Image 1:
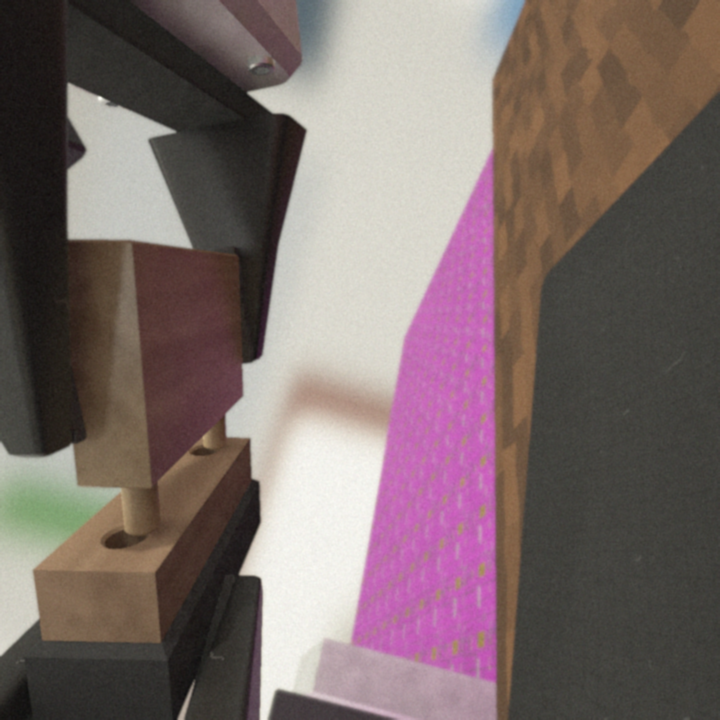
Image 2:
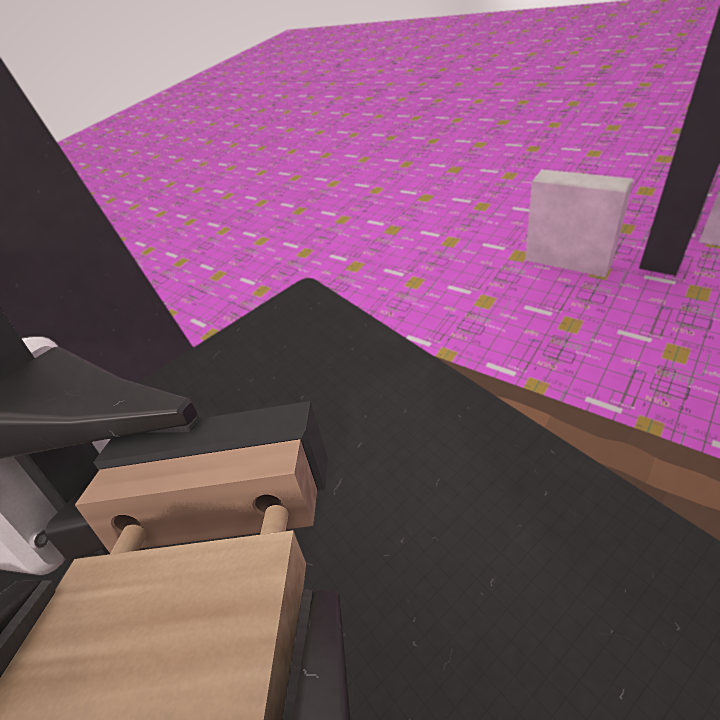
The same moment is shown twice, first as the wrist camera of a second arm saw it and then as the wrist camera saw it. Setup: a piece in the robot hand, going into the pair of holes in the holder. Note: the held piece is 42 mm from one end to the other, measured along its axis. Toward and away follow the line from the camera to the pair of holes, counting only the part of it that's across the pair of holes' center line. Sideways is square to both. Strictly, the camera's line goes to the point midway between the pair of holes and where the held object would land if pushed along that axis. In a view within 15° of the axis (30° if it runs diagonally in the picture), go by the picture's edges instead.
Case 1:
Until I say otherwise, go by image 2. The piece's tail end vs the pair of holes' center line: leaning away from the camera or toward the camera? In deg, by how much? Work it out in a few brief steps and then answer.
Leading end at [205, 520]
30 mm back along its center line: [149, 673]
If it were straight, that would be at [149, 673]
The difference has a component of 0.0 px toward the camera
At about 3.17 px/mm, that's 0.0 / 3.17 = 0.0 mm
Its tail end leans asin(0.0 / 30) = 0° that way
Answer: 0°

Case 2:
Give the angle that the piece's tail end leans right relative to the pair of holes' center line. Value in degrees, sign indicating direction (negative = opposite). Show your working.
Leading end at [205, 520]
30 mm back along its center line: [149, 673]
If it were straight, that would be at [149, 673]
The difference has a component of 0.0 px left
At about 6.45 px/mm, that's 0.0 / 6.45 = 0.0 mm
Its tail end leans asin(0.0 / 30) = 0° that way
Answer: 0

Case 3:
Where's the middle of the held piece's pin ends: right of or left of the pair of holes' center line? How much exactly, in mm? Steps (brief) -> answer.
Leading end at [205, 520], pair of holes at [195, 515]
Gap along the axis ≈ 0.1 mm
Pushed straight in, it lands at [205, 520]
Its miss has a component of 11.0 px right
Scale that way ≈ 4.72 px/mm
Offset = 11.0 / 4.72 = 2.3 mm
Answer: Right, 2.3 mm

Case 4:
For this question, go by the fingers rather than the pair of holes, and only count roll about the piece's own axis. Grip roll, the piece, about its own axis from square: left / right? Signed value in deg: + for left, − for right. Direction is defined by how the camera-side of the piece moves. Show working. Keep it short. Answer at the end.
Across its leading end, its midline runs from [126, 531] to [288, 509]
Square in the fingers, that would run from [120, 519] to [291, 522]
So it's rolled about 12° left
Answer: 12
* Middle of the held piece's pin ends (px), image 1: [186, 479]
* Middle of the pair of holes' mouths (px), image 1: [173, 484]
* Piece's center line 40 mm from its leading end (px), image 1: [171, 258]
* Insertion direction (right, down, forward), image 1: [-0.01, 0.98, 0.19]
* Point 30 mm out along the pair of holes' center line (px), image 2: [135, 667]
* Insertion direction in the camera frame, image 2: [0.00, -0.50, 0.87]
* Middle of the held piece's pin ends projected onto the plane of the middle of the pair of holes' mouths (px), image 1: [186, 480]
